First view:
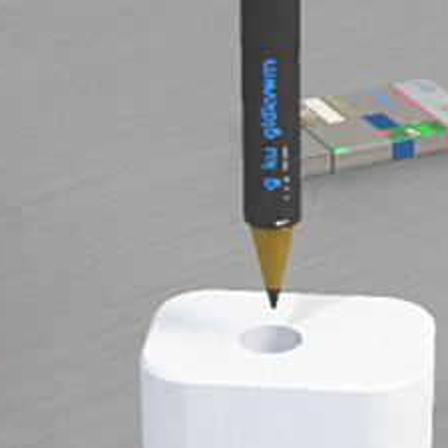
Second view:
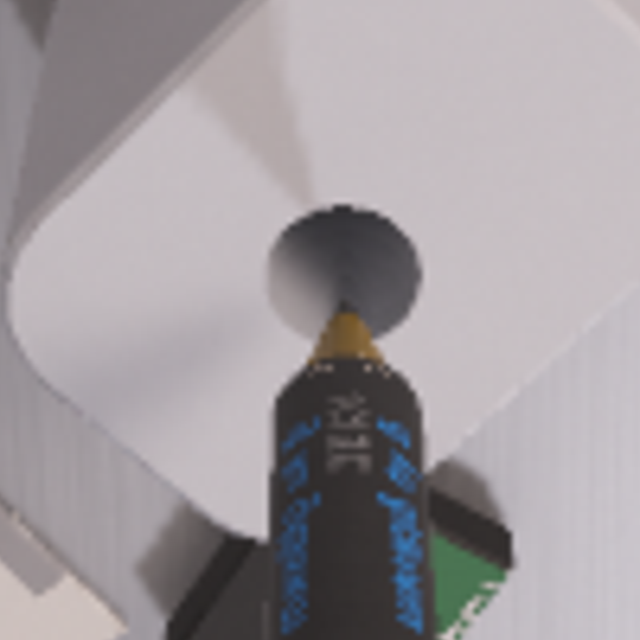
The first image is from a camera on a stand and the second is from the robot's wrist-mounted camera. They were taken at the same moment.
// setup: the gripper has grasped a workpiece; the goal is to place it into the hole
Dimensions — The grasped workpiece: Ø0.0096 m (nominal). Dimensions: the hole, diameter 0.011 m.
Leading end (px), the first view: [273, 307]
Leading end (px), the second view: [344, 305]
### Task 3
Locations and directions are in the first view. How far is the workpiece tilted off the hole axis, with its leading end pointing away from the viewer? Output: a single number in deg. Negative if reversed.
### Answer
0
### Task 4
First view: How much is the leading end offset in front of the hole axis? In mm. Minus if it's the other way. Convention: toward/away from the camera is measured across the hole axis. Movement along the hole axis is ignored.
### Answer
-0.4
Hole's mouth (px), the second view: [342, 277]
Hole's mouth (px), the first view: [270, 339]
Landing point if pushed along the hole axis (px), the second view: [343, 268]
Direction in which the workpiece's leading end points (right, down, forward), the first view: [0.03, 0.86, 0.52]
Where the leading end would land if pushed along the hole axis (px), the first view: [273, 338]
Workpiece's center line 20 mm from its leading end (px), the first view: [272, 198]
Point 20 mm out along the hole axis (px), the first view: [269, 231]
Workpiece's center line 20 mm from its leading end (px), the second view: [347, 449]
